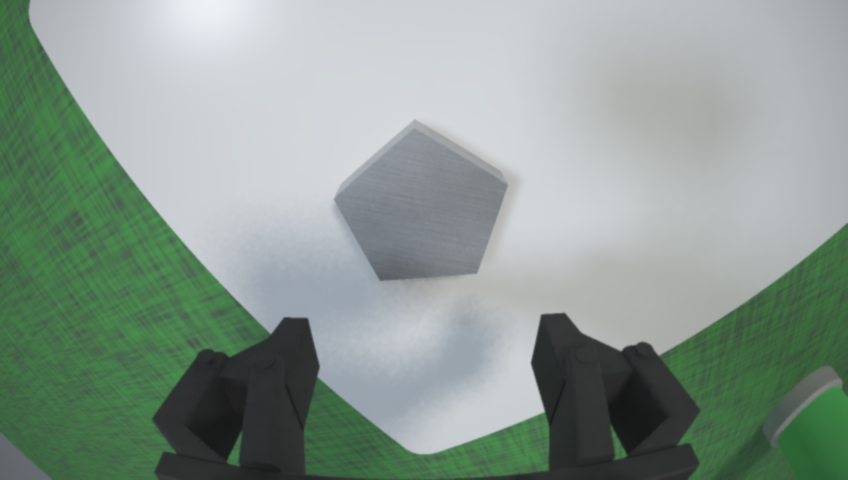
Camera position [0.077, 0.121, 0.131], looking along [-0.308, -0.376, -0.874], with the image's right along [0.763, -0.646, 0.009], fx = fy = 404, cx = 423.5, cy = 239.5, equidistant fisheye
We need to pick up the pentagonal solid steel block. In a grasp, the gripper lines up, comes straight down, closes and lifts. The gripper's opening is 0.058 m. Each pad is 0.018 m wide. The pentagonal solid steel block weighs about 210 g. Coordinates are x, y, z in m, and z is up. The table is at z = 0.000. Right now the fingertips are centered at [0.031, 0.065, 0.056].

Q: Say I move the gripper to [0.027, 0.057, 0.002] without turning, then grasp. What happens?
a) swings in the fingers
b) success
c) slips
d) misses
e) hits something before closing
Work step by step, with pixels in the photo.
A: Open fingertips: [350, 262] and [503, 260]
Their height above the table: 0.002 m
Way in: clear.
The fingers overlap it by 0.011 m from their tips.
Width at the pads: 0.039 m
Once gripped, the pads press on it about 20° from head-on.
Weight: about 210 g
Center of mass: [422, 208], 0.021 m horizontally from the middle of where it's gripped
The pads can hold that.
Answer: b
